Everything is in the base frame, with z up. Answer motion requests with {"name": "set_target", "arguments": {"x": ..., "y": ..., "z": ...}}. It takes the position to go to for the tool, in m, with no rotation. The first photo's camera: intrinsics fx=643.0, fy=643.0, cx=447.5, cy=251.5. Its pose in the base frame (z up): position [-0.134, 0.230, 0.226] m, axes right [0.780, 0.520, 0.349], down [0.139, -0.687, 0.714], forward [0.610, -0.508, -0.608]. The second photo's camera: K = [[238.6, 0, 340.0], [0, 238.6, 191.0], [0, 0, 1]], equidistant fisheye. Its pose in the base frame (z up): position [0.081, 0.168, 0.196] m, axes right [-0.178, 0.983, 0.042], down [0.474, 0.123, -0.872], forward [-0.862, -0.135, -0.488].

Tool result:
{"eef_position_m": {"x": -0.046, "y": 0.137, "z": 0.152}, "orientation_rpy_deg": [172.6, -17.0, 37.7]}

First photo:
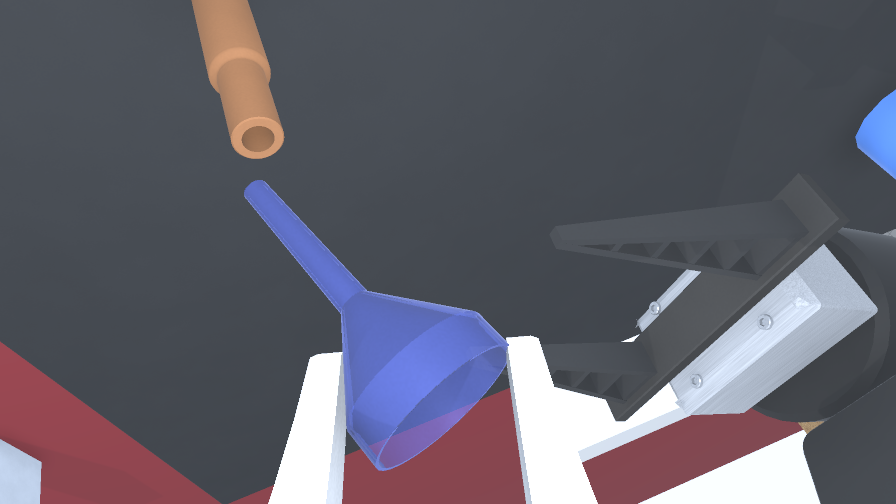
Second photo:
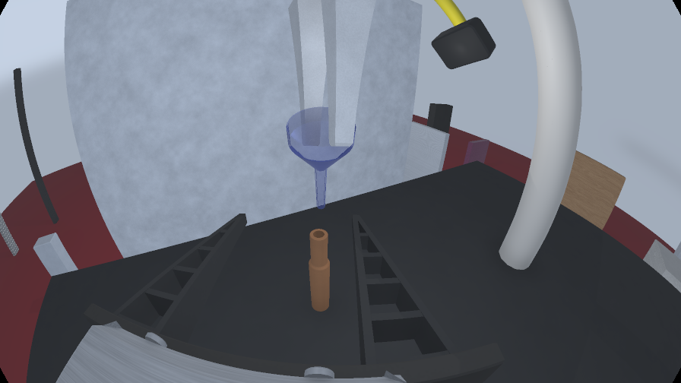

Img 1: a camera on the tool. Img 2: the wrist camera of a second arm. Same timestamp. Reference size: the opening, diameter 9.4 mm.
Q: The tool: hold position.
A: {"name": "set_target", "arguments": {"x": -0.046, "y": 0.137, "z": 0.152}}
